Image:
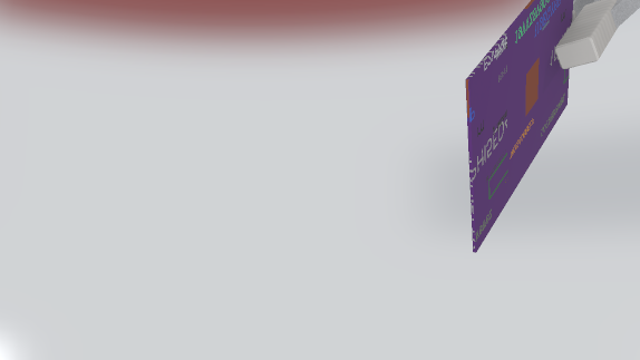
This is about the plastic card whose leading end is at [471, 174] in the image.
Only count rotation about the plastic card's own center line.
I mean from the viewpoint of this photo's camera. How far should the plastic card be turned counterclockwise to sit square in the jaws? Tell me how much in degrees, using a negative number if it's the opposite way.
+20
